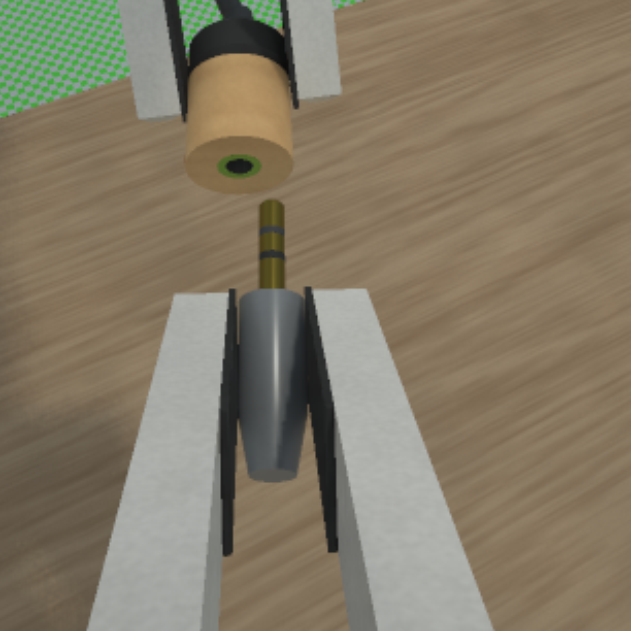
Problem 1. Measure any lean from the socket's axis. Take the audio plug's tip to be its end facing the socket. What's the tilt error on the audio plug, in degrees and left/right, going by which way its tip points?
2° right

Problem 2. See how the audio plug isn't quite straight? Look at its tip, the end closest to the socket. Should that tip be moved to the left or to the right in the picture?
Left

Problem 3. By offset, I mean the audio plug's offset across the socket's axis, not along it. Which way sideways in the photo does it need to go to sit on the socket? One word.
left

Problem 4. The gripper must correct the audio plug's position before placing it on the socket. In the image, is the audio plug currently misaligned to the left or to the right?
To the right

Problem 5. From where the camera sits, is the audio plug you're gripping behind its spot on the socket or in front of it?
In front

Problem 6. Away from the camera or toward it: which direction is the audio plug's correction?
Away from the camera.
